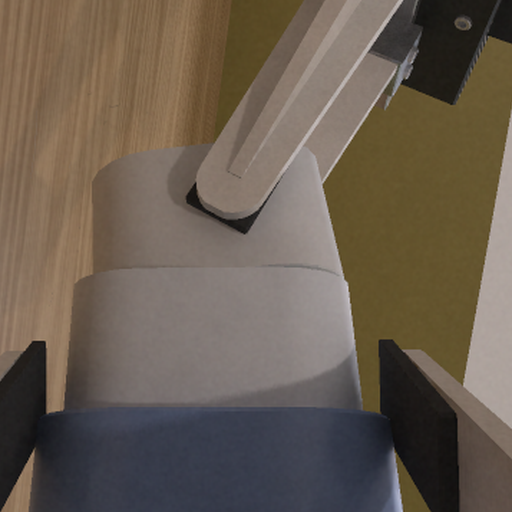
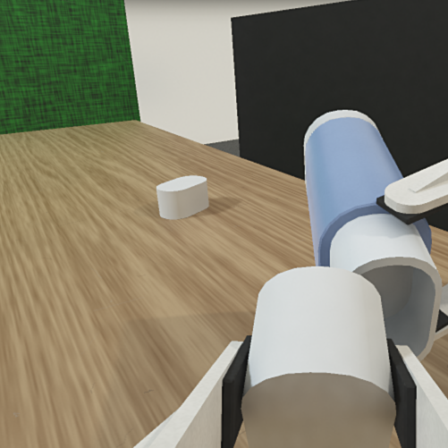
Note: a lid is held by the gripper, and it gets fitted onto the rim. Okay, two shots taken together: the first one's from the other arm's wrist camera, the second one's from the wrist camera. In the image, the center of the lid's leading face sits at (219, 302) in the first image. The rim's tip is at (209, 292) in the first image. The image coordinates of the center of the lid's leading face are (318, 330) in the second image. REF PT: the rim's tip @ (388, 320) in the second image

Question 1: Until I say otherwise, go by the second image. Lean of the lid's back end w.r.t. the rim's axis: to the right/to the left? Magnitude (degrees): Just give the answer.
left, 6 deg
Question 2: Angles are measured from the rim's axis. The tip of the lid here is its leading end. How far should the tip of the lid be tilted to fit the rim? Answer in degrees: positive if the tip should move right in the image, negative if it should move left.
-6°
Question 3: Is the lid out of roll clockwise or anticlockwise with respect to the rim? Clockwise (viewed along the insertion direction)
clockwise
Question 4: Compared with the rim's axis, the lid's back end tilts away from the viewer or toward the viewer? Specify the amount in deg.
away, 4 deg
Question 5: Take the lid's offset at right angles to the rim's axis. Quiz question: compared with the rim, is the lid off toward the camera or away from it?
Toward it
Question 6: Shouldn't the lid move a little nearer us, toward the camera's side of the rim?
No
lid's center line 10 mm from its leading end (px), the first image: (213, 258)
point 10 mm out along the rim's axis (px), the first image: (208, 239)
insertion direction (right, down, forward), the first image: [0.00, 0.86, -0.51]
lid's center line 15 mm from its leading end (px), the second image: (318, 379)
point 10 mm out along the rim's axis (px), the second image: (396, 348)
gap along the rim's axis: 3.3 mm
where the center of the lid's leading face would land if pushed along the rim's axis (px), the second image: (317, 321)
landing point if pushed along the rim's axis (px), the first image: (219, 319)
